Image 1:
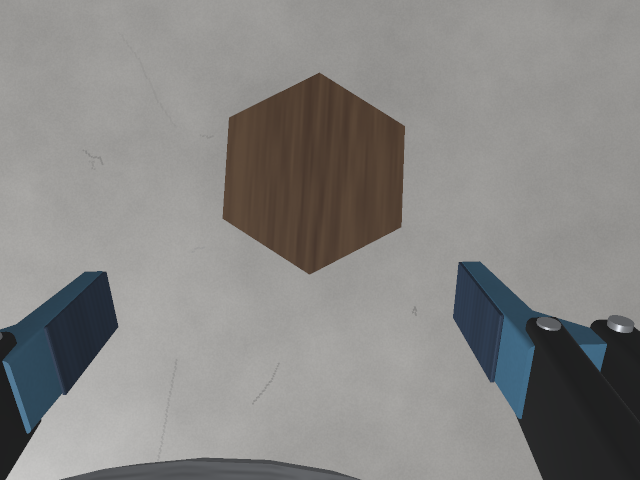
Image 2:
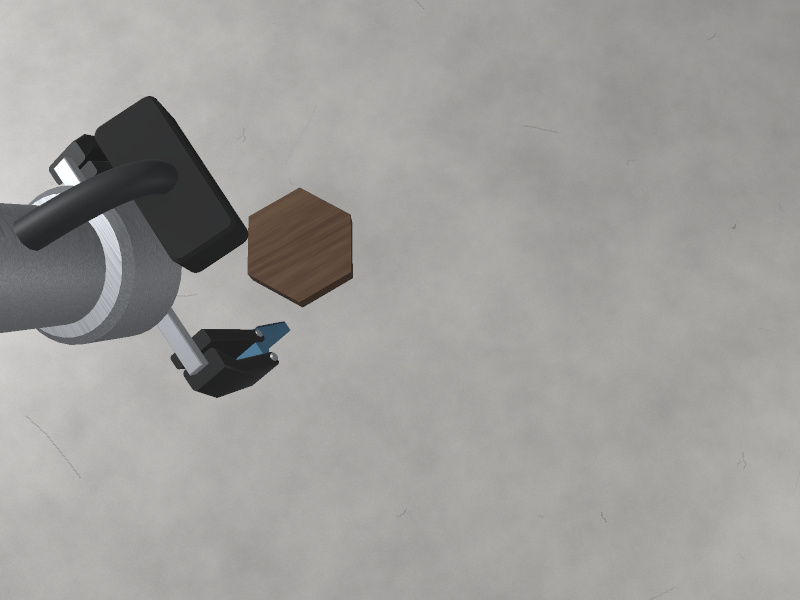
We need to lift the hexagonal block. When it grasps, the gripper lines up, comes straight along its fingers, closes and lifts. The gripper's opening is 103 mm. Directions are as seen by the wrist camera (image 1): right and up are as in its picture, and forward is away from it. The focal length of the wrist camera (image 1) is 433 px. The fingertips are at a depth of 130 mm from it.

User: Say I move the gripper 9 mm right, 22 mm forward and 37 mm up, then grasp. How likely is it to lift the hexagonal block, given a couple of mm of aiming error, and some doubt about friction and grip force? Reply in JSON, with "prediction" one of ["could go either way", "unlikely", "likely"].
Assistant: {"prediction": "could go either way"}

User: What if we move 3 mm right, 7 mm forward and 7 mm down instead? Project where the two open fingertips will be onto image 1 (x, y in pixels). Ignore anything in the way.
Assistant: [131, 318] and [456, 309]

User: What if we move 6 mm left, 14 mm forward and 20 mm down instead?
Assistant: [115, 353] and [423, 345]

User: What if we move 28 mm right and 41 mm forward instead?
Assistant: [232, 285] and [492, 278]
